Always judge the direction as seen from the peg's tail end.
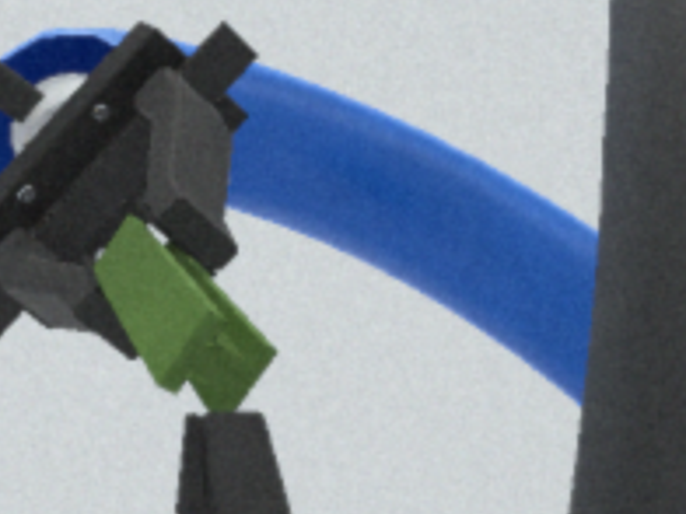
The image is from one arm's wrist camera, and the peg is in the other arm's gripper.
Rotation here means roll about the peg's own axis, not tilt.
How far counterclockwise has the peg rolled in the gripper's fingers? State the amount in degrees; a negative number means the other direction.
-8
